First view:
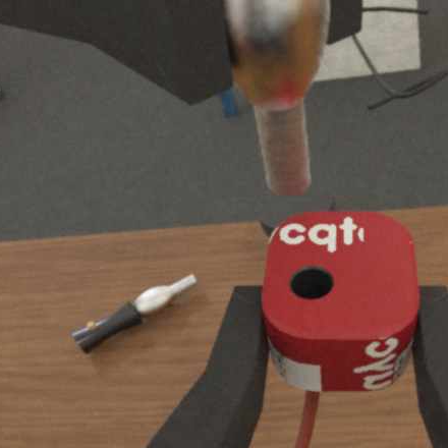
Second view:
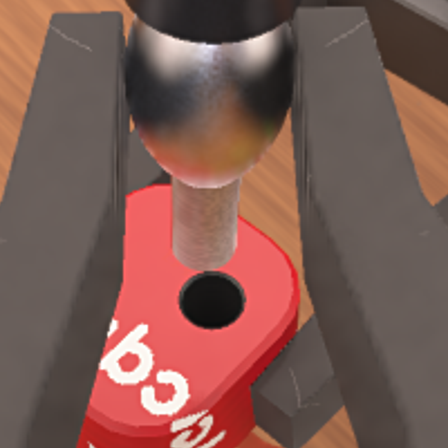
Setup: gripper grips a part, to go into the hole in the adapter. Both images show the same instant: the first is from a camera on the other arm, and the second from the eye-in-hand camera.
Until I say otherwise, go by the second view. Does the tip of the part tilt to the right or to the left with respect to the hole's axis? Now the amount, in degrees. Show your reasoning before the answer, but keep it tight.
Tip at (203, 245)
30 mm back along its center line: (210, 23)
If it were straight, that would be at (195, 23)
The difference has a component of 15.3 px to the right
At about 13.12 px/mm, that's 15.3 / 13.12 = 1.2 mm
Its tail end leans asin(1.2 / 30) = 2° that way, so its tip points to the left
Answer: 2° left

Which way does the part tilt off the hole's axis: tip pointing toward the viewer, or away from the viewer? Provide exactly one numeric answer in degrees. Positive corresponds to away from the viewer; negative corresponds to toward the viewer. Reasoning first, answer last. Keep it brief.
If it were straight, the part would be seen about 34° from end-on
It's seen about 34° from end-on
Its tail end leans 34 - 34 = 0°
Answer: 0

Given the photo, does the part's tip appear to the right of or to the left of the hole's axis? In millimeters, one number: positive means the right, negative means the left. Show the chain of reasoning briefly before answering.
Tip at (203, 245), hole at (212, 299)
Gap along the axis ≈ 17.1 mm
Pushed straight in, it lands at (206, 336)
Its miss has a component of 6.4 px to the left
Scale that way ≈ 9.4 px/mm
Offset = 6.4 / 9.4 = 0.7 mm
Answer: -0.7

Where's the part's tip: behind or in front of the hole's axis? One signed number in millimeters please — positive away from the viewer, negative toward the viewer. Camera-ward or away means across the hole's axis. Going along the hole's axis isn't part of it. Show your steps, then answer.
The second view: tip at (203, 245), hole at (212, 299)
The first view: tip at (289, 182), hole at (311, 282)
Let g be the gap along the axis, d the offset away from the second view's camera, and s the offset to the right in the second view
s ≈ -0.7 mm
In the second view it looks 5.1 mm out along the axis: 0.52 g + 0.86 d = 5.1
In the first view it looks 14.3 mm out along the axis: 0.66 g - 0.59 d - 0.47 s = 14.3
Solving: g = 17.2 mm, d = -4.5 mm
Answer: -4.5

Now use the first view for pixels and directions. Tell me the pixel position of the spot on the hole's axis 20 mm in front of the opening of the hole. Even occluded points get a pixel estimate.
(305, 182)

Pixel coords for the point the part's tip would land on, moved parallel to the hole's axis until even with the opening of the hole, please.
(297, 265)

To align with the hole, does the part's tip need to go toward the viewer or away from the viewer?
toward
